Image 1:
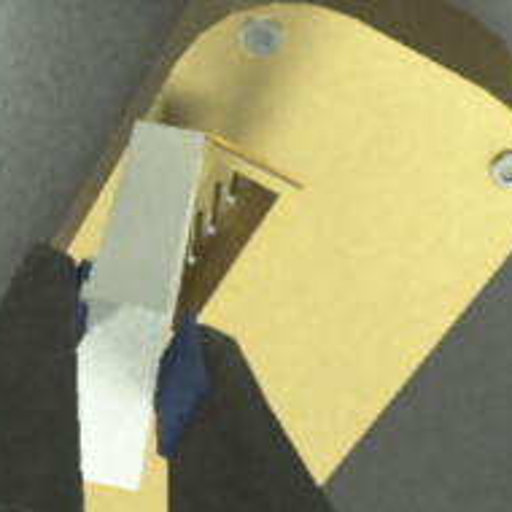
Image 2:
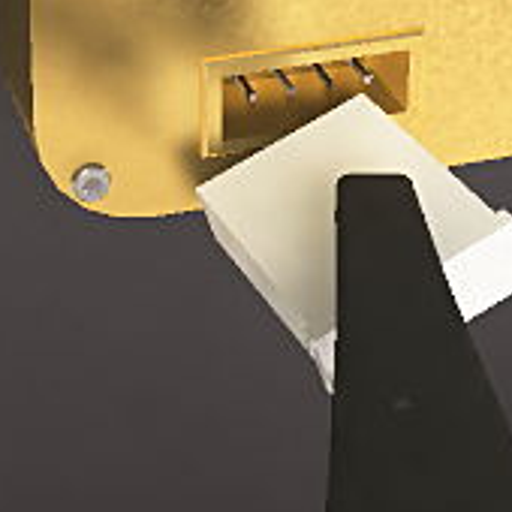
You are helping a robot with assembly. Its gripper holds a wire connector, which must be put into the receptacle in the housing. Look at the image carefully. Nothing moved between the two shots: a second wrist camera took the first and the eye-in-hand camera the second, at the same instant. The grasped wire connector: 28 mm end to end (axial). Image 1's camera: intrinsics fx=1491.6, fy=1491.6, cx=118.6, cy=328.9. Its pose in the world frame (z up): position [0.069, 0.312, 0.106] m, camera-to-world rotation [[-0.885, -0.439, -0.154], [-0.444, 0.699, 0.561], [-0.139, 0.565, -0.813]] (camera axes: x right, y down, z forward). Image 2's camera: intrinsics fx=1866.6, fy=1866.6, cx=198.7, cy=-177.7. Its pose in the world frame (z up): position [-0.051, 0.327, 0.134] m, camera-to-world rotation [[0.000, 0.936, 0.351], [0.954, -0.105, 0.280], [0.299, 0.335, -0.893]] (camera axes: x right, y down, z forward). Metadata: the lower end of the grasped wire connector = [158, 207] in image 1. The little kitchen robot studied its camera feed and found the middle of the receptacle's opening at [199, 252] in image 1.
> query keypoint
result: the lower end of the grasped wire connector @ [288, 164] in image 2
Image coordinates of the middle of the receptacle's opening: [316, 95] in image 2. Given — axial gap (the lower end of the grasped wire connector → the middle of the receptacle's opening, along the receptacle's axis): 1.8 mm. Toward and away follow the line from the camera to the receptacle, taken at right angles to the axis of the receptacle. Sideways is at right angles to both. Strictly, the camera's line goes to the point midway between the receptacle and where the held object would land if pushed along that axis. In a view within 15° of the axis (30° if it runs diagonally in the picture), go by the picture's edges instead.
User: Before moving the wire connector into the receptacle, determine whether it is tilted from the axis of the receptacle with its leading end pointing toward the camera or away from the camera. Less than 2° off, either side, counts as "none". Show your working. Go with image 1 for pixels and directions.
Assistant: If it were straight, the wire connector would be seen about 31° from end-on
It's seen about 37° from end-on
Its rear end leans 37 - 31 = 6° away from the camera, so its leading end points toward the camera
Answer: Toward
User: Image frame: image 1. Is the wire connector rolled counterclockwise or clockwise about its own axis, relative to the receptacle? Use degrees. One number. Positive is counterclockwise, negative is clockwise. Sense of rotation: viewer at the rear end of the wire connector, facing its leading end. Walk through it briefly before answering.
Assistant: Across its leading end, its midline runs from [125, 201] to [191, 214]
Matched to the receptacle, that would run from [128, 192] to [188, 222]
So it's rolled about 20° counterclockwise
Answer: 20
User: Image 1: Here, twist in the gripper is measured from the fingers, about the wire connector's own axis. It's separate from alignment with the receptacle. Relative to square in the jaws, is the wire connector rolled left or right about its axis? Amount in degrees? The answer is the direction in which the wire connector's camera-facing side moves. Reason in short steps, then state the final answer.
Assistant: Across its leading end, its midline runs from [125, 201] to [191, 214]
Square in the fingers, that would run from [128, 192] to [188, 222]
So it's rolled about 20° left
Answer: Left, 20°
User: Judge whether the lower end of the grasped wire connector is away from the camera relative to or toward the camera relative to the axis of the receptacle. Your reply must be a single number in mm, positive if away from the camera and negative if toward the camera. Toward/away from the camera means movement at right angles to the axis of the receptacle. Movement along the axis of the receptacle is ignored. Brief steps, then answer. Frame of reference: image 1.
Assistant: Image 1: leading end at [158, 207], receptacle at [199, 252]
Image 2: leading end at [288, 164], receptacle at [316, 95]
Let g be the gap along the axis, d the offset away from image 1's camera, and s the offset to the right in image 1
s ≈ -5.0 mm
In image 1 it looks -3.7 mm out along the axis: 0.53 g + 0.85 d + 0.03 s = -3.7
In image 2 it looks -6.5 mm across the axis (right is positive): 0.96 d + 0.27 s = -6.5
Solving: g = 1.9 mm, d = -5.4 mm
Answer: -5.4
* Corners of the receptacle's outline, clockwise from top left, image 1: [216, 160], [280, 194], [184, 337], [123, 307]
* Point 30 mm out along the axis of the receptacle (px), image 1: [166, 435]
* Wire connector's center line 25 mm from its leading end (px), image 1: [116, 375]
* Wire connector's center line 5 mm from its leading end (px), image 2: [310, 187]
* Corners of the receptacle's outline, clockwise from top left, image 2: [221, 77], [409, 49], [407, 111], [220, 141]
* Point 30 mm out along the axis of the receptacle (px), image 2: [437, 254]
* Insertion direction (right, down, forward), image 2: [-0.30, -0.34, 0.89]
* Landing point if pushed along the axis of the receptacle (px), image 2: [282, 155]
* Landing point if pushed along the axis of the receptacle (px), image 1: [160, 198]
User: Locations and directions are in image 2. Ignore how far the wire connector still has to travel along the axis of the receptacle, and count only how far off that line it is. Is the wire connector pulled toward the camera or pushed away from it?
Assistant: pushed
